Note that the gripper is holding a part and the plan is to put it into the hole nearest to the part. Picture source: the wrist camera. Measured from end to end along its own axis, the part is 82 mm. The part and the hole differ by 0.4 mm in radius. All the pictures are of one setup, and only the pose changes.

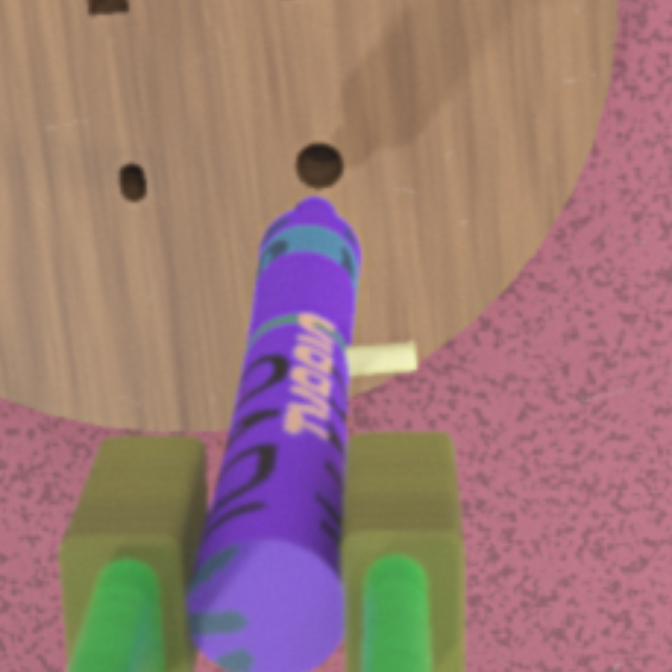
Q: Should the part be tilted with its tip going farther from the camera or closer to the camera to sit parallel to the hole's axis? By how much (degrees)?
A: farther, 2.2°

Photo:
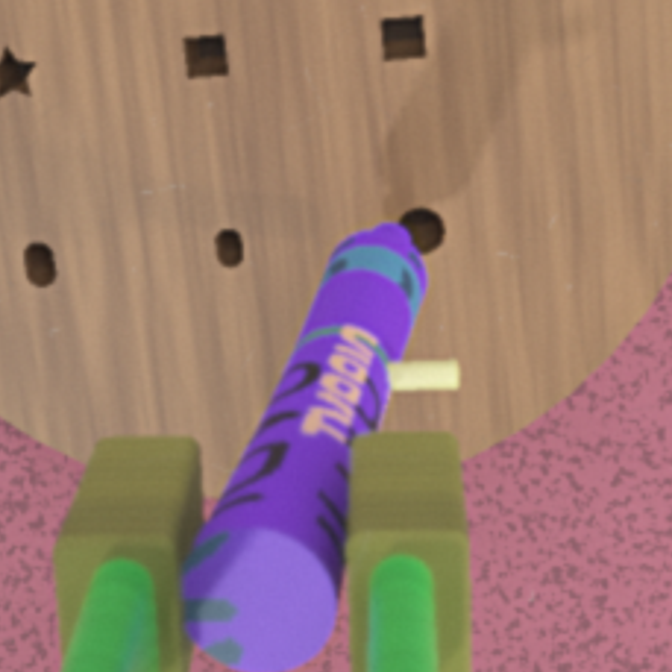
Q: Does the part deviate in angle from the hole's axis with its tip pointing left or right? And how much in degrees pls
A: right, 6.8°

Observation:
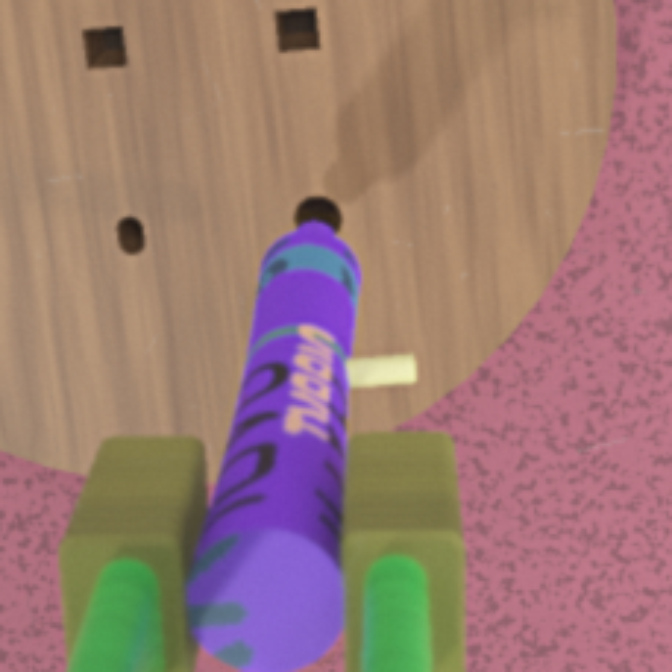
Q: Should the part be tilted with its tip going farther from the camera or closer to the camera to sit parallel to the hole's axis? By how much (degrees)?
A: 0.0°
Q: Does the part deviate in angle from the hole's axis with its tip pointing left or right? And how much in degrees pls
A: 0.0°

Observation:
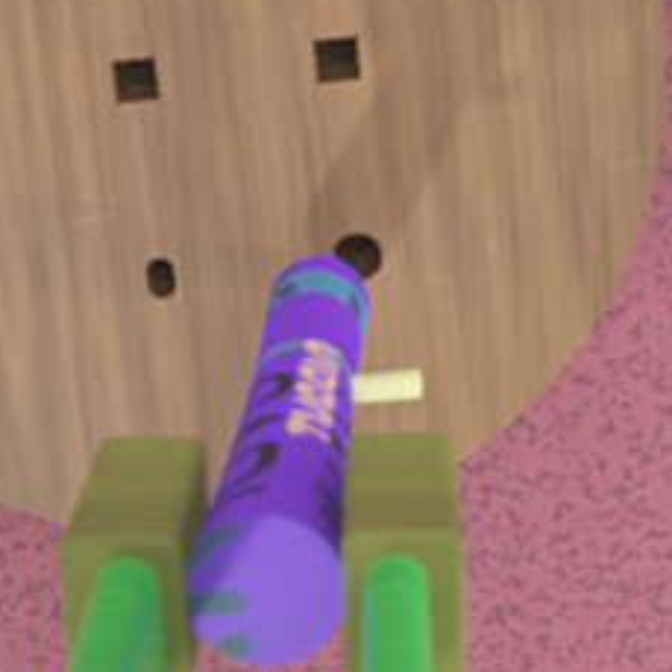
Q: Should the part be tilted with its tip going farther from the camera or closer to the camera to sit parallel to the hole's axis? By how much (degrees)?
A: closer, 1.2°
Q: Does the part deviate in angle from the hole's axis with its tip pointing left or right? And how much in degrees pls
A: right, 4.0°

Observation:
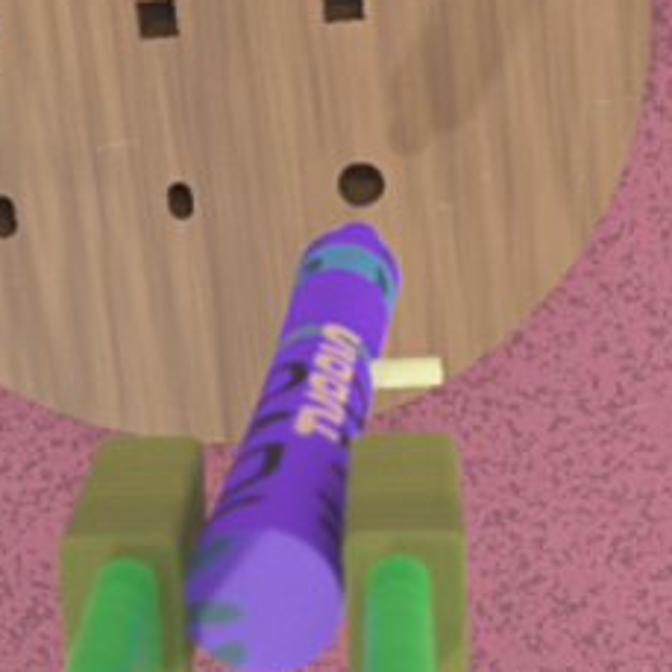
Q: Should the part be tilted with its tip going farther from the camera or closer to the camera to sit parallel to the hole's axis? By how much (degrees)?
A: farther, 0.4°
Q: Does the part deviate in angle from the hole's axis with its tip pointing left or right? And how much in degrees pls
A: right, 3.9°
